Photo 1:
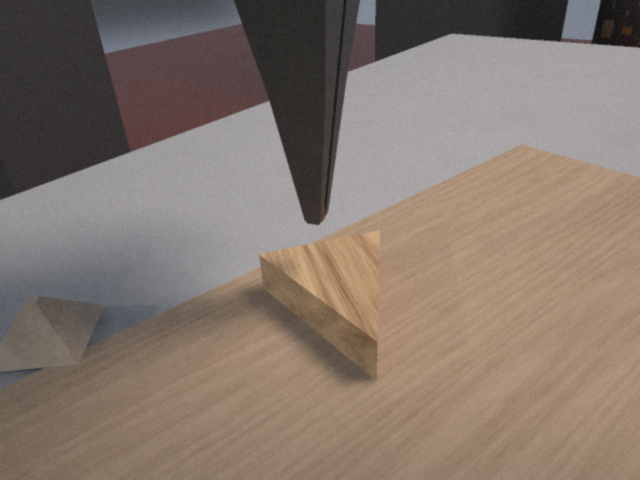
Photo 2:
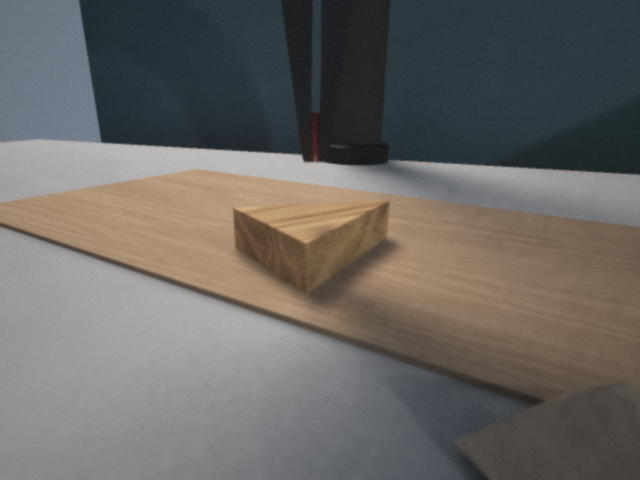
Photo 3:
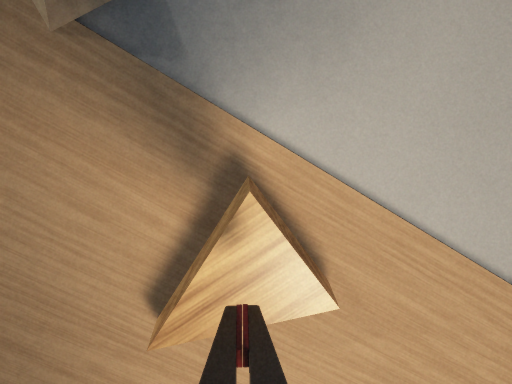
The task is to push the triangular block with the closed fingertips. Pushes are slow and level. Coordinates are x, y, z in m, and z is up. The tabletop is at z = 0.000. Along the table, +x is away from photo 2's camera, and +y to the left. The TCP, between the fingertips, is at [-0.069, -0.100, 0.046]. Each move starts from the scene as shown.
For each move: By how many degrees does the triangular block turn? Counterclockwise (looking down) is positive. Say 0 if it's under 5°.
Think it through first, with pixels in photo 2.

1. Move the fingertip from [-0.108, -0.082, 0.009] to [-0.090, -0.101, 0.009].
Center of mass: [312, 235]
Path: [261, 278] to [316, 260]
Looking along the push, its line passes 0.023 m right of the center of mass.
Pushing on the right turns it counterclockwise.
Answer: 21

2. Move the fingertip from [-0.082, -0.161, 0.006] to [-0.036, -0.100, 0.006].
Center of mass: [312, 235]
Path: [456, 263] to [313, 228]
Looking along the push, its line passes 0.021 m right of the center of mass.
Pushing on the right turns it counterclockwise.
Answer: 54

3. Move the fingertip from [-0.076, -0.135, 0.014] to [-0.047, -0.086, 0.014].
Center of mass: [312, 235]
Path: [393, 239] to [286, 219]
Looking along the push, its line passes 0.006 m right of the center of mass.
Pushing on the right turns it counterclockwise.
Answer: 43

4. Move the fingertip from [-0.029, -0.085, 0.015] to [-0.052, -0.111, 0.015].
Center of mass: [312, 235]
Path: [287, 208] to [336, 220]
Looking along the push, its line passes 0.014 m left of the center of mass.
Pushing on the left turns it clockwise.
Answer: -25

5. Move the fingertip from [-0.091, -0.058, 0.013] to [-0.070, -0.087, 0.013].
Center of mass: [312, 235]
Path: [207, 251] to [285, 235]
The line of the push goes through the center of mass.
That leaves almost no lever to turn it.
Answer: 0
